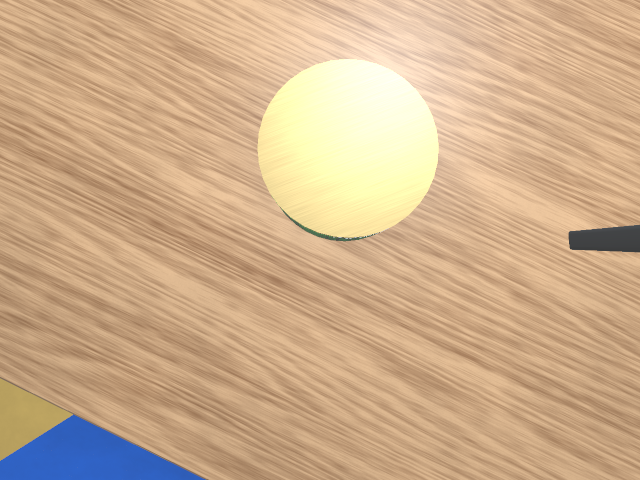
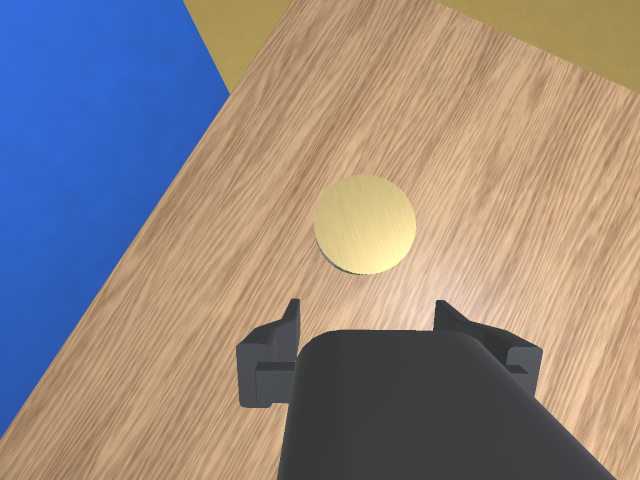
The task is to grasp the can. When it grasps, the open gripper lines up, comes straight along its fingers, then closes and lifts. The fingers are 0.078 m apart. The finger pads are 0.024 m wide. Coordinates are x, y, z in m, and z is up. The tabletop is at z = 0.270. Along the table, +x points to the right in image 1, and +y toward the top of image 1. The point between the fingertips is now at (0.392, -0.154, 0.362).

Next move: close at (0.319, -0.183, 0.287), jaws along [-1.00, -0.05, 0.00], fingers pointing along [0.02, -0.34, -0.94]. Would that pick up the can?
No
